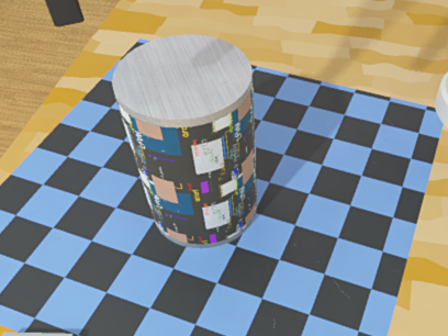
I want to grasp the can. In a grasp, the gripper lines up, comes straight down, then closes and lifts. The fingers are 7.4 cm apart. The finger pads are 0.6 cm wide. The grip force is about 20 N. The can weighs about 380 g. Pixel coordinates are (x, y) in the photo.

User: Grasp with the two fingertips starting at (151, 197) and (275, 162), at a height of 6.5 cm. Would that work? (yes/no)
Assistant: no
